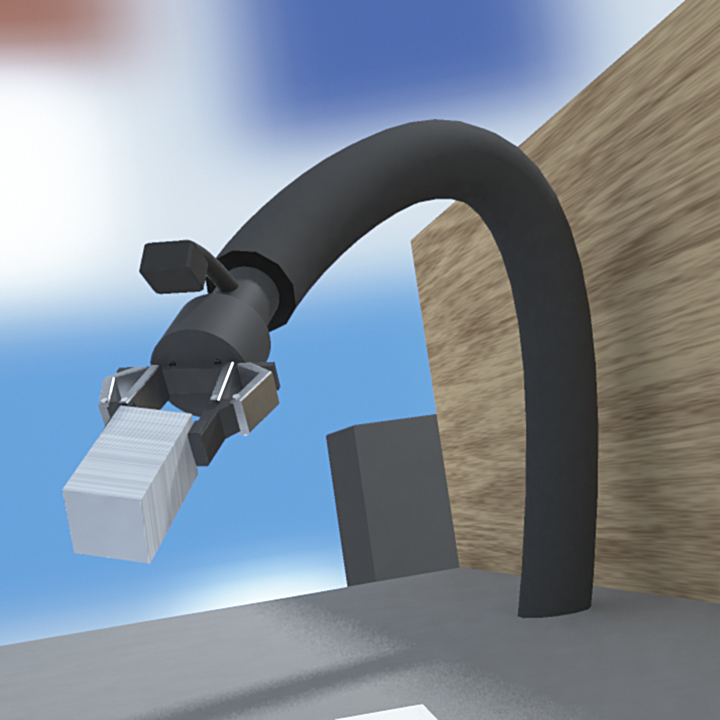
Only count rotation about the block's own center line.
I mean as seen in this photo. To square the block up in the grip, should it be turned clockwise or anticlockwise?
Anticlockwise
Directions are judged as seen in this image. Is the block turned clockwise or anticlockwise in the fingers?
Clockwise
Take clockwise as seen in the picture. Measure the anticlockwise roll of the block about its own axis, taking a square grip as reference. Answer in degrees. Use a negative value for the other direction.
-9
